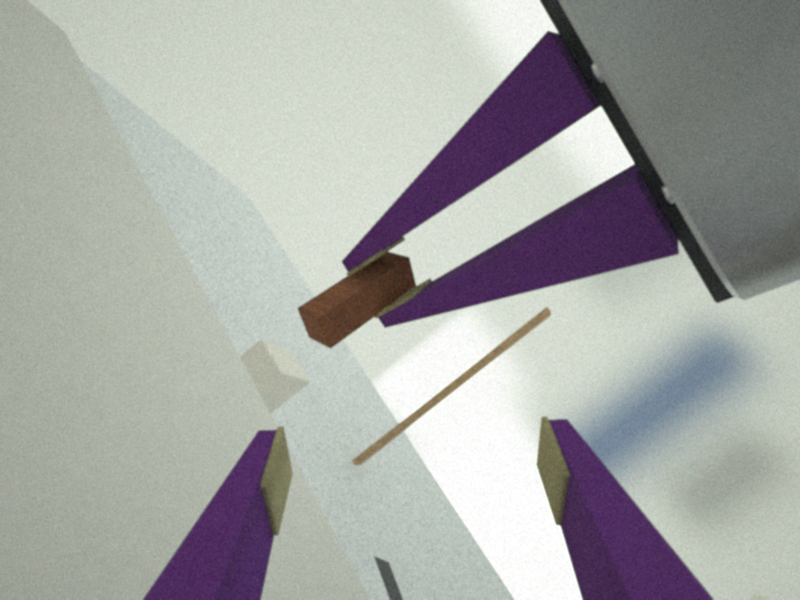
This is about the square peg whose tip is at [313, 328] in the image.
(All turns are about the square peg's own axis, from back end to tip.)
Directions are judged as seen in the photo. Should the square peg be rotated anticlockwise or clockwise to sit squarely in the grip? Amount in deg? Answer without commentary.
anticlockwise, 31°
